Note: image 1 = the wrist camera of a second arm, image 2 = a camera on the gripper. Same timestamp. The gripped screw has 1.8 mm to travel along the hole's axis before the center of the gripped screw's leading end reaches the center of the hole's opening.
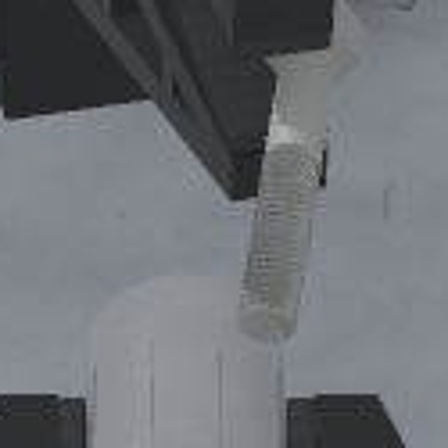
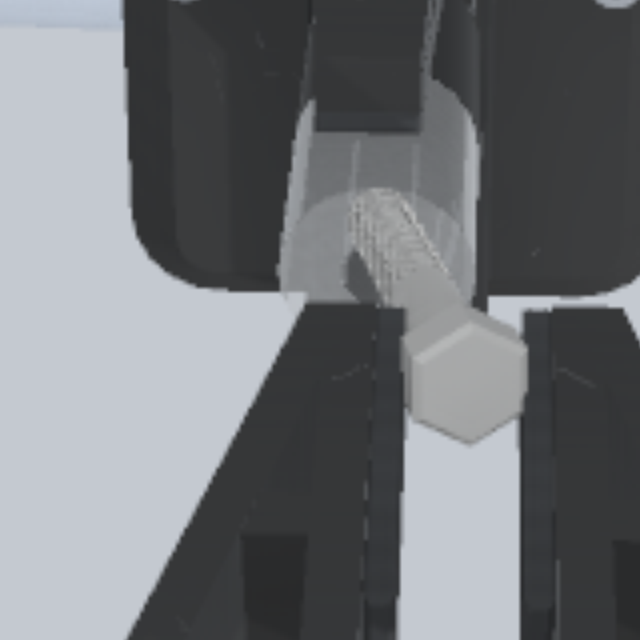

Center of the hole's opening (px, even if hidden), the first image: (186, 347)
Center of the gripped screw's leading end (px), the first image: (265, 326)
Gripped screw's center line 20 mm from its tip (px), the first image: (303, 91)
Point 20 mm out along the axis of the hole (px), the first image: (186, 153)
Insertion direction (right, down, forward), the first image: [-0.02, 0.66, -0.76]
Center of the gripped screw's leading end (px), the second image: (378, 217)
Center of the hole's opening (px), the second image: (377, 274)
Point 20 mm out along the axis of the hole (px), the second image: (364, 450)
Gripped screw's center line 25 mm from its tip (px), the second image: (465, 375)
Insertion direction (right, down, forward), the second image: [0.02, -0.46, 0.89]
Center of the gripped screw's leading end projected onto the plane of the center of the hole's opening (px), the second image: (379, 203)
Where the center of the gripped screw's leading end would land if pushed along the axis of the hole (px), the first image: (266, 346)
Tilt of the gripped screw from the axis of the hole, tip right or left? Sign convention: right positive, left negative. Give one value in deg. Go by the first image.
-8.8
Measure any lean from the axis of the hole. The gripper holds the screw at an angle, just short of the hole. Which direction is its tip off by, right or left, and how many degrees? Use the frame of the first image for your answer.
Left, 8.8 degrees
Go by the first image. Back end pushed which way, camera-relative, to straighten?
Away from the camera.
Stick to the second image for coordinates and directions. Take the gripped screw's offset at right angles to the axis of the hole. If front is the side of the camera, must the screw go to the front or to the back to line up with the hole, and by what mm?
To the back, 5.1 mm.
